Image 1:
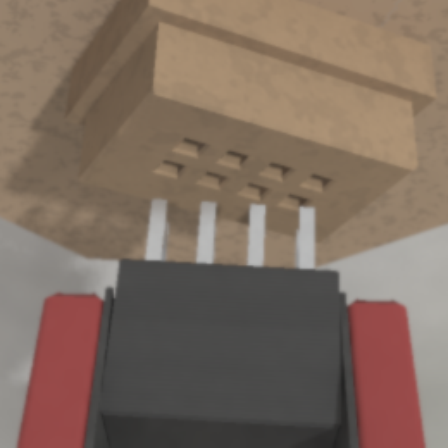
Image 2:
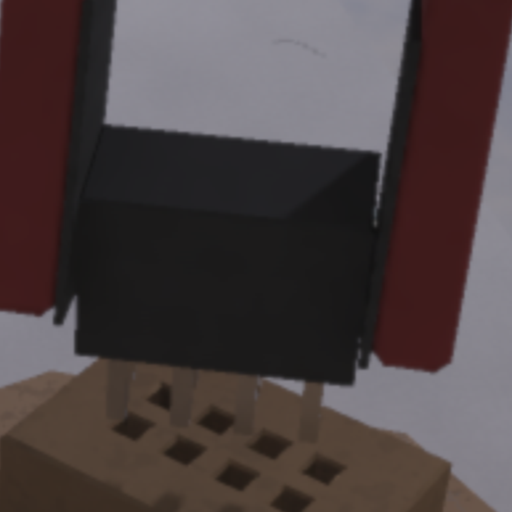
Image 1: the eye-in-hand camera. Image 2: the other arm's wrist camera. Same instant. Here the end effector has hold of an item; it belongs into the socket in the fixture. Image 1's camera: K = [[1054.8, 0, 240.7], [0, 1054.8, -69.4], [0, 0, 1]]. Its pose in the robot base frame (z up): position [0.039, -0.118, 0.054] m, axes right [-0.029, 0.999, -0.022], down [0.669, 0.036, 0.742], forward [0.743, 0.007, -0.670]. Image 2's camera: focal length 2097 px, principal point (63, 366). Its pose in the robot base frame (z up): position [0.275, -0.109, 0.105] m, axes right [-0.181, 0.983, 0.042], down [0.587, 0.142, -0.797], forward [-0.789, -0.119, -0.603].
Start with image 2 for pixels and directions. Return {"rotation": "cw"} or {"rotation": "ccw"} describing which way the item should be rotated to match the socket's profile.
{"rotation": "cw"}
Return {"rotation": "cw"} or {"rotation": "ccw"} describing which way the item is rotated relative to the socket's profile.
{"rotation": "ccw"}
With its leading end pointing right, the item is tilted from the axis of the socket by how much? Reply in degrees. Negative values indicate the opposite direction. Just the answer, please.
2
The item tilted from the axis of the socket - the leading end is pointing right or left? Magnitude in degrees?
right, 2°
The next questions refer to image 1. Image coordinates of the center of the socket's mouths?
(245, 176)
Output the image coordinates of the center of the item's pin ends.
(232, 217)
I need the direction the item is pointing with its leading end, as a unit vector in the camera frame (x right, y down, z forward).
[0.05, -0.75, 0.66]
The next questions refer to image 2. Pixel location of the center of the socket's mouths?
(226, 447)
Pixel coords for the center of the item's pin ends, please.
(215, 405)
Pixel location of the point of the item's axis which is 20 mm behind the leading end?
(231, 195)
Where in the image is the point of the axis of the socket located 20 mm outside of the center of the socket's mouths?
(249, 244)
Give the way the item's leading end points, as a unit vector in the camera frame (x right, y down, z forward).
[-0.01, 0.79, 0.61]
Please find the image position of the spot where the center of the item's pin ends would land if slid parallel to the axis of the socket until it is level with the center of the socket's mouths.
(210, 449)
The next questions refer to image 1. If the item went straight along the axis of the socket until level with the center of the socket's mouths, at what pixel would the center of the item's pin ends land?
(234, 178)
